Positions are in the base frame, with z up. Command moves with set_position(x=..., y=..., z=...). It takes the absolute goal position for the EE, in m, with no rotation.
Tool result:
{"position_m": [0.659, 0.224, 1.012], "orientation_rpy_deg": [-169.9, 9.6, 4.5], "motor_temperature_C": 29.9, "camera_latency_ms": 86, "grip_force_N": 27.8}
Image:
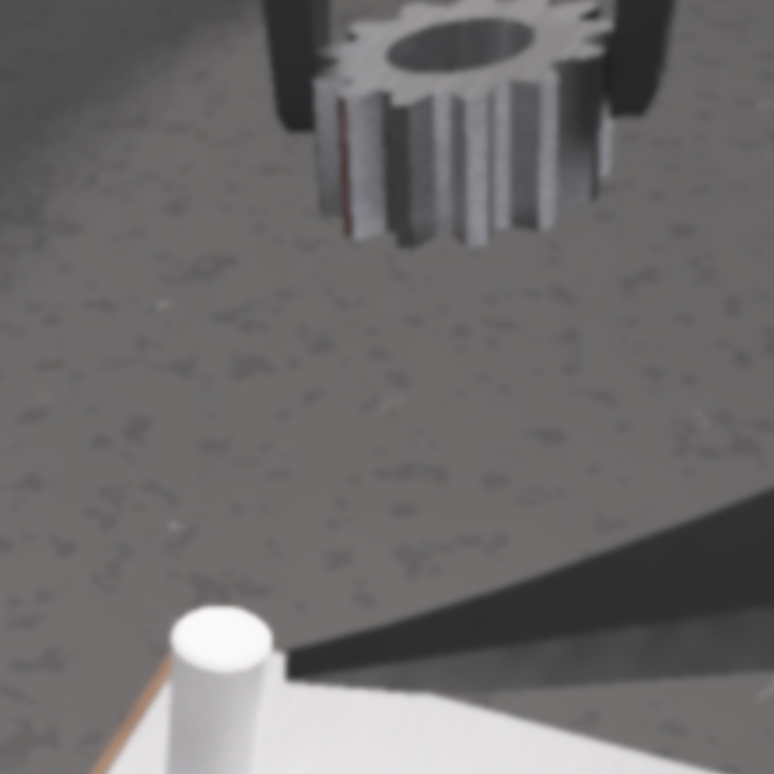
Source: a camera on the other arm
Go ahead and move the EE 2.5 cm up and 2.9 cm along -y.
set_position(x=0.659, y=0.195, z=1.037)

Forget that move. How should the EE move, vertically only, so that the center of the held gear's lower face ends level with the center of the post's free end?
set_position(x=0.659, y=0.224, z=0.954)
